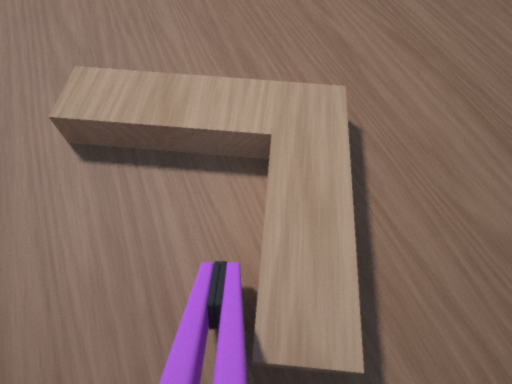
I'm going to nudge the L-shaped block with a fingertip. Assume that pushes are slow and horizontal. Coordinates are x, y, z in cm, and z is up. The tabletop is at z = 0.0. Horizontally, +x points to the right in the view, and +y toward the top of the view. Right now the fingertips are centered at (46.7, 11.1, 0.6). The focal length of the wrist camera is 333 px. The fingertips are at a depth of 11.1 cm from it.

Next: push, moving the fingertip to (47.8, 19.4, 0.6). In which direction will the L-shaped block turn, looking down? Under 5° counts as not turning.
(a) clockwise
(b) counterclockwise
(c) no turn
c

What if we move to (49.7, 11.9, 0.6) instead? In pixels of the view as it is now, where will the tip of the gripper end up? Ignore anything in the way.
(308, 252)
